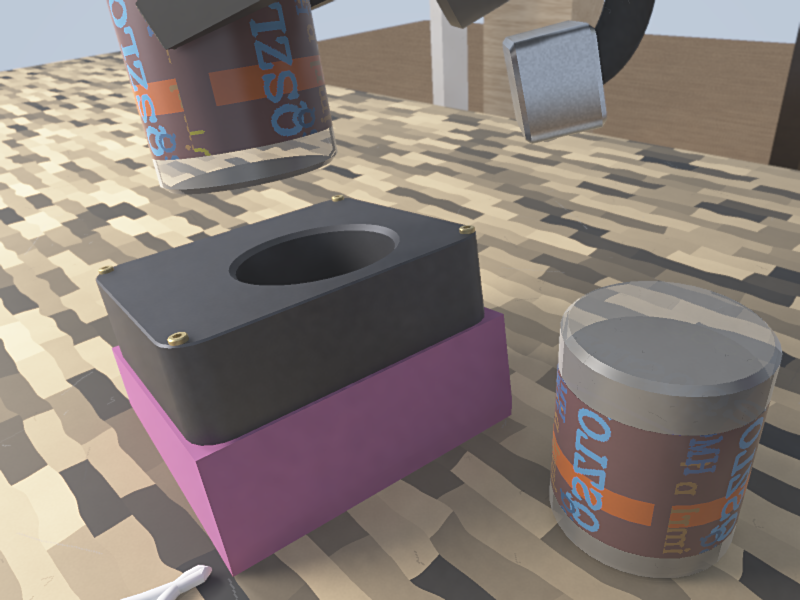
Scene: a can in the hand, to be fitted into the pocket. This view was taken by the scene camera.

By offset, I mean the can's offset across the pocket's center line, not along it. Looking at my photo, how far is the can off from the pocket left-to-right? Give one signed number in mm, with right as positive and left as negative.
-14.9 mm

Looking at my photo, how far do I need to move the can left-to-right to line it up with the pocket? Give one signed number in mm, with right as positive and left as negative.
+14.9 mm

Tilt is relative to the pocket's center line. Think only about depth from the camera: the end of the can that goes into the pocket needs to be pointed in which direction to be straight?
Away from the camera

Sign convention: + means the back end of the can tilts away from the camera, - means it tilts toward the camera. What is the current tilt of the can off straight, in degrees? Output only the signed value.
+2

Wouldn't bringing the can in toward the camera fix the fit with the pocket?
No

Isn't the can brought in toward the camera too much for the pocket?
Yes

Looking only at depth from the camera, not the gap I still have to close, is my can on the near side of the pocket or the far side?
It's on the near side.
